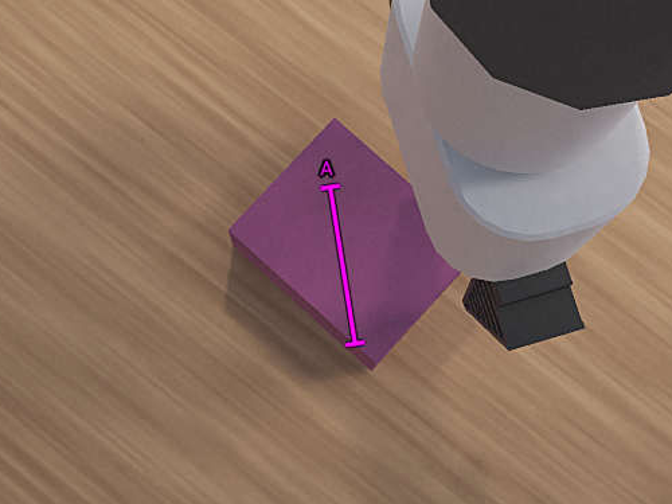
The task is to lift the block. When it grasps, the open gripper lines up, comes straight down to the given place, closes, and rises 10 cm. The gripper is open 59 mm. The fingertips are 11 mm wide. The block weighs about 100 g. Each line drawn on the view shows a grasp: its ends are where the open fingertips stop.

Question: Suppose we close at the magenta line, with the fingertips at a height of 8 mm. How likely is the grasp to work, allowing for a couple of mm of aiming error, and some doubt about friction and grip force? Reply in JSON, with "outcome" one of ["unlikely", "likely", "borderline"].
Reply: {"outcome": "unlikely"}
